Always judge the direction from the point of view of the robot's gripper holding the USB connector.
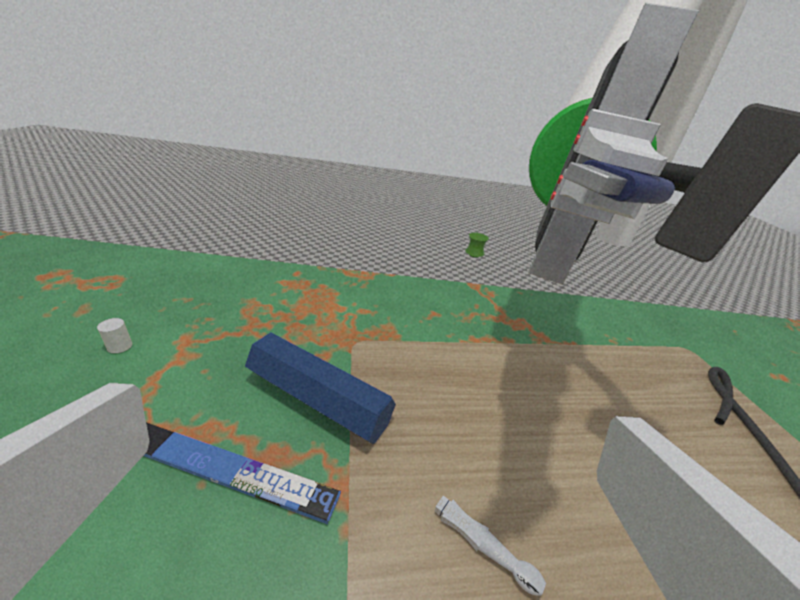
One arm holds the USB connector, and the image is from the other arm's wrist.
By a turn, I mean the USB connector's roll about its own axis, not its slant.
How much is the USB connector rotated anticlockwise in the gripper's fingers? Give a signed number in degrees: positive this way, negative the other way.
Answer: +4.3
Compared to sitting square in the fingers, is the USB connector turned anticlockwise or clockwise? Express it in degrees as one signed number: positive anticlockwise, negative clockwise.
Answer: +4.3
